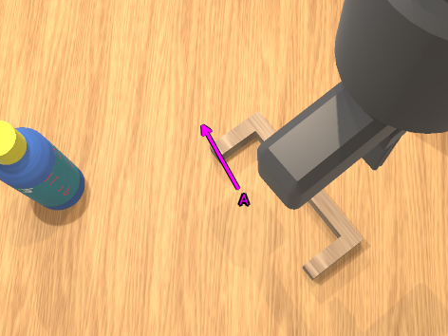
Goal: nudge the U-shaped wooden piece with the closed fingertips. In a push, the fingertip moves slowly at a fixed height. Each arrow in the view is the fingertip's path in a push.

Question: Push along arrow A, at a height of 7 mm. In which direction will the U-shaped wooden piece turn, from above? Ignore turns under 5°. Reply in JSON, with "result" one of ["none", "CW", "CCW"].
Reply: {"result": "CW"}
